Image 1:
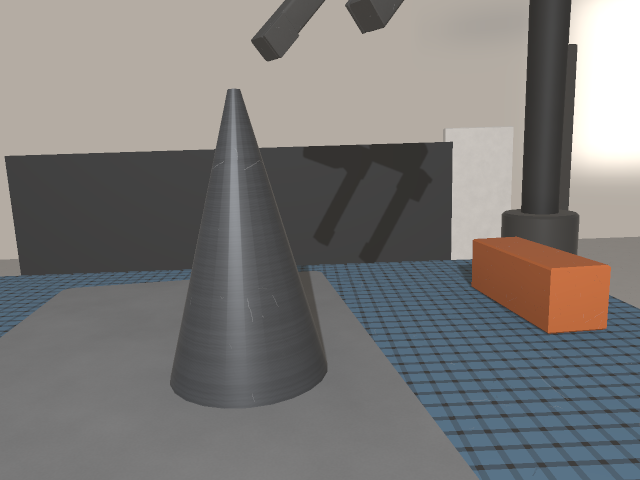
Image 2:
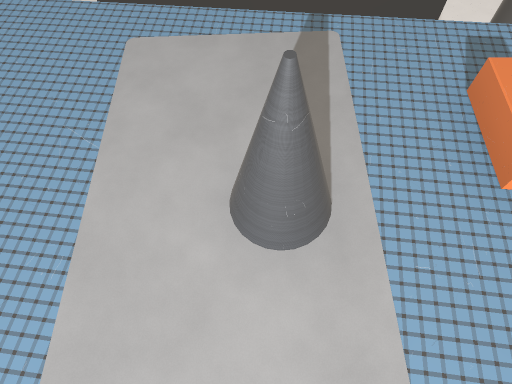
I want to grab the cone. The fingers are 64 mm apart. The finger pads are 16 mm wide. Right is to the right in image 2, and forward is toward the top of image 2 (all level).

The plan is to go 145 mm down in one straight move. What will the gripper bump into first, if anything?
Nothing
